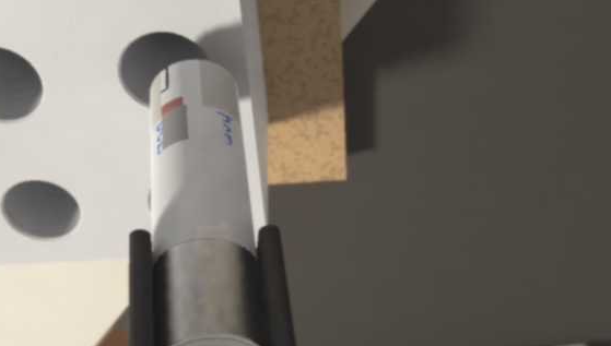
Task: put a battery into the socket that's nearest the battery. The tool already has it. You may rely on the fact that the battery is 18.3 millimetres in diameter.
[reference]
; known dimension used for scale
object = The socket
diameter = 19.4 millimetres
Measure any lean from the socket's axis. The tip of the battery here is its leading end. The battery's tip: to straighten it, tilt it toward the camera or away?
Away, by 7°.

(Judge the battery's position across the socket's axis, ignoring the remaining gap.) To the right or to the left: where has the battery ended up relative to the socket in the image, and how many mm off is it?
To the right, 6.6 mm

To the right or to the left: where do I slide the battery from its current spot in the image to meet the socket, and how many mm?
To the left, 6.6 mm

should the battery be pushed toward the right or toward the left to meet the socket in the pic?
toward the left

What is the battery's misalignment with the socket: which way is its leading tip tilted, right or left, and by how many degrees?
Left, 7 degrees

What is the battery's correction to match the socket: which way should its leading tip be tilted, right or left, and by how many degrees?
Right, 7 degrees

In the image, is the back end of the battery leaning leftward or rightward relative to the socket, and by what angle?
Rightward, 7°
